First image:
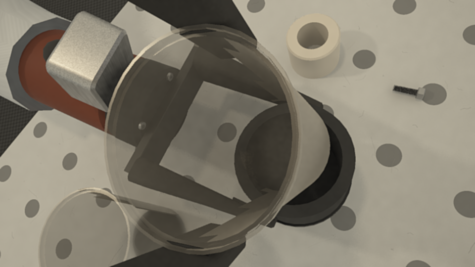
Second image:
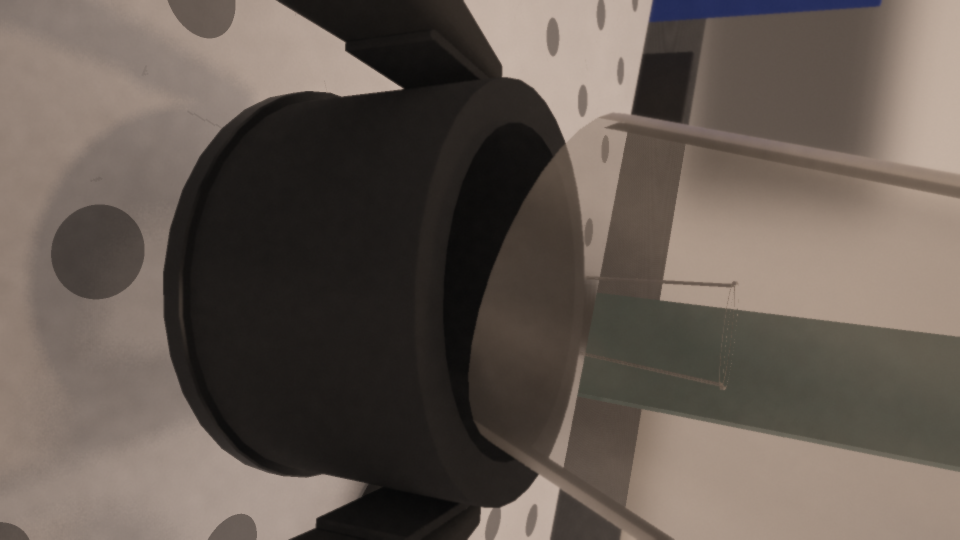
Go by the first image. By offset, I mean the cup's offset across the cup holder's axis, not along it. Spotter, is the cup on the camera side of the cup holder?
No
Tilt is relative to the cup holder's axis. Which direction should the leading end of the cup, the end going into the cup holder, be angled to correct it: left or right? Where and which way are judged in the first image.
left
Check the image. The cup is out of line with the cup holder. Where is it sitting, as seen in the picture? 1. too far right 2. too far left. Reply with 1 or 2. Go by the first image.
2
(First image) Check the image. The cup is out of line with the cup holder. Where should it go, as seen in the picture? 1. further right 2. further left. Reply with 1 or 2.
1
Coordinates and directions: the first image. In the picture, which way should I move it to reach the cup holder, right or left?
right
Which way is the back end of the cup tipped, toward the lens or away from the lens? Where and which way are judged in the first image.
Toward the lens
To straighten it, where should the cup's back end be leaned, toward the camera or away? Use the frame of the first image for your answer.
It should be leaned away from the camera.
